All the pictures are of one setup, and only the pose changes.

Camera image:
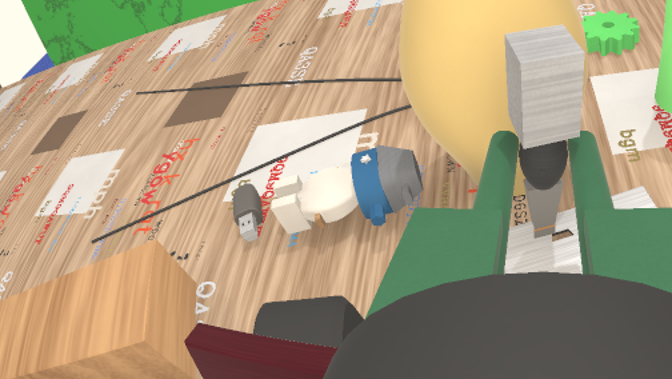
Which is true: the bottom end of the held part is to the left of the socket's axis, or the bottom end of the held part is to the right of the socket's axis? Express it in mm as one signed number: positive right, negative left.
-7.2
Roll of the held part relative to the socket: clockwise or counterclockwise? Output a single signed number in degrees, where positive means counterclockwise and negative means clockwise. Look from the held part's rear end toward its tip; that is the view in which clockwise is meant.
1
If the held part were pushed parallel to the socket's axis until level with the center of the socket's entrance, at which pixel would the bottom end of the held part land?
(543, 236)

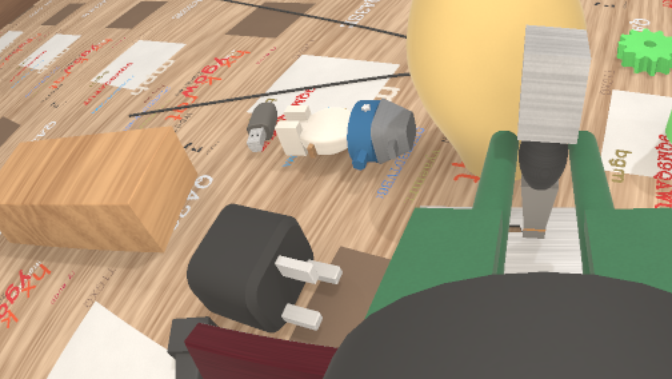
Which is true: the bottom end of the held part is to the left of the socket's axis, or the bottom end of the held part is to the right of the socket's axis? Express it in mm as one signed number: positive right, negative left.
8.9
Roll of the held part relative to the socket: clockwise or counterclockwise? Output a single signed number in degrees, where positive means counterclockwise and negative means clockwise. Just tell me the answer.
0
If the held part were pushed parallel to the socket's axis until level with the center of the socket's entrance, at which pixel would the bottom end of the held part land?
(533, 240)

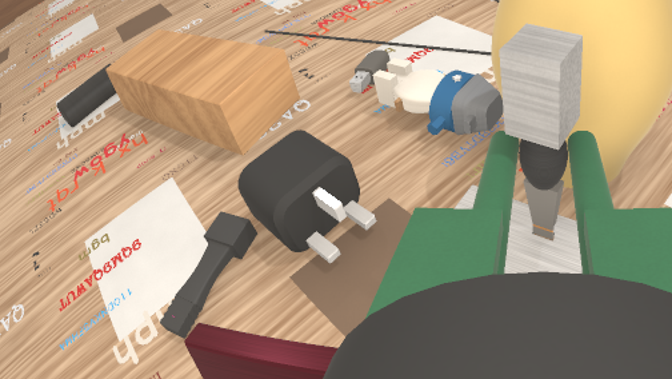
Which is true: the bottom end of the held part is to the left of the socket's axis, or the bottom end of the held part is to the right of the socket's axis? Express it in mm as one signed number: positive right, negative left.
0.0
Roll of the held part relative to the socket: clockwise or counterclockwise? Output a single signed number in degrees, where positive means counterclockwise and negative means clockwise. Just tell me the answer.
0
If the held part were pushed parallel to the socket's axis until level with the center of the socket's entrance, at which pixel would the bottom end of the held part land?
(544, 233)

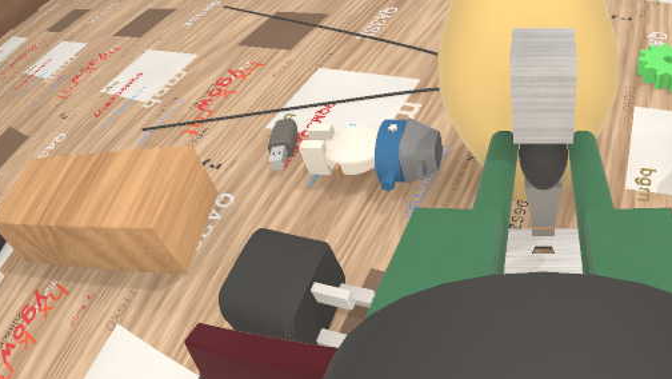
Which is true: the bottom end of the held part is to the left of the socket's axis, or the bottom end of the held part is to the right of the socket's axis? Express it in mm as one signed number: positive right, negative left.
0.0
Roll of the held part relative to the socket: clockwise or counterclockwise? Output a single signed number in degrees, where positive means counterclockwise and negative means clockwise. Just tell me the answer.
0
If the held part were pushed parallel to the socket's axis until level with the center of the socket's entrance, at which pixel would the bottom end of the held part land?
(543, 250)

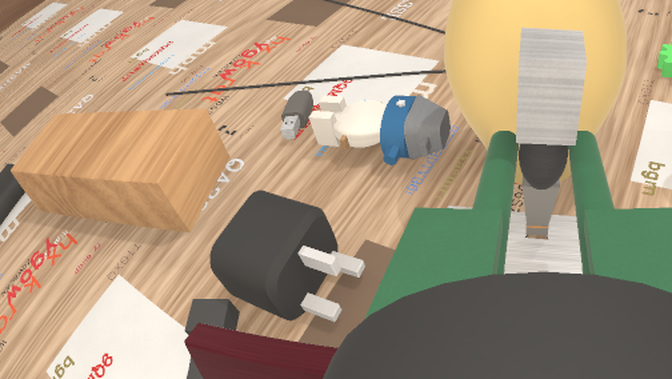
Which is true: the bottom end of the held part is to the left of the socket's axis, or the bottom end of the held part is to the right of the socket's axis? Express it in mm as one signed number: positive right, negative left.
-0.2
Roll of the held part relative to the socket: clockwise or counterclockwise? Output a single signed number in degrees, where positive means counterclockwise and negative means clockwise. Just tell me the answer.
6
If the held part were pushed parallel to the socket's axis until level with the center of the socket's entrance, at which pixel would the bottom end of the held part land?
(536, 238)

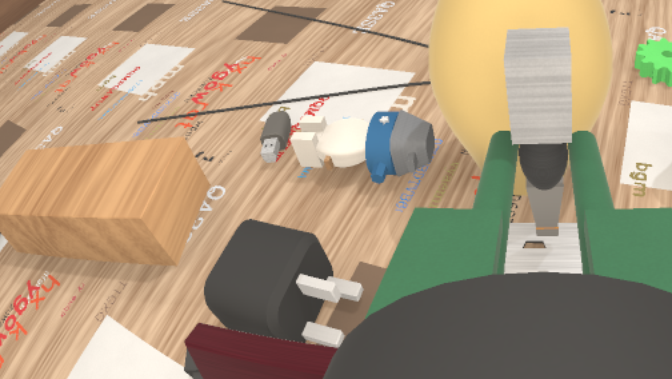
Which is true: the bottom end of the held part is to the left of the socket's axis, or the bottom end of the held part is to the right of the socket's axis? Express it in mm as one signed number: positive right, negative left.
5.3
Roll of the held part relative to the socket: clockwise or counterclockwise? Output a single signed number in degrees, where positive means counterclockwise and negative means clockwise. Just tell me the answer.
1
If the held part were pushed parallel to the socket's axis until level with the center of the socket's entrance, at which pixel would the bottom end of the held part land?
(547, 242)

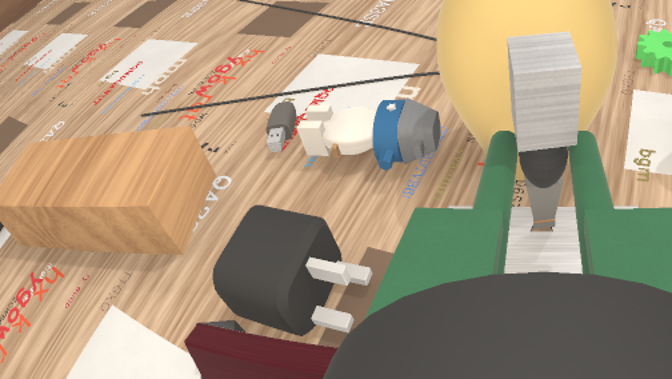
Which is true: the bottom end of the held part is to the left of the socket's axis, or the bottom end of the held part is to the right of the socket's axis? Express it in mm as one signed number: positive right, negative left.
0.8
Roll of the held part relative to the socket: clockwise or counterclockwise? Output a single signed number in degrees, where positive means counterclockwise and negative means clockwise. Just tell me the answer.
9
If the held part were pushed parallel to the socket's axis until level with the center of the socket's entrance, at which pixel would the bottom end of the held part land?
(543, 230)

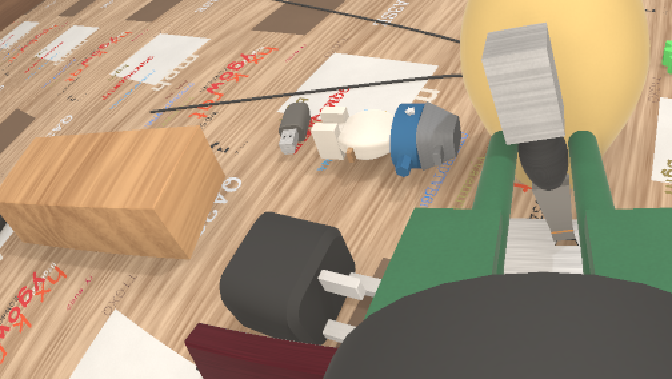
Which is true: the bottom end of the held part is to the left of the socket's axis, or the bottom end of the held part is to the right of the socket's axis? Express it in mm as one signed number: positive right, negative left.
-1.0
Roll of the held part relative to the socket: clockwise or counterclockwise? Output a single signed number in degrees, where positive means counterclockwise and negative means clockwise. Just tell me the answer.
2
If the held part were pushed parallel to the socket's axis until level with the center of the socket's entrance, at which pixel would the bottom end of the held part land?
(564, 238)
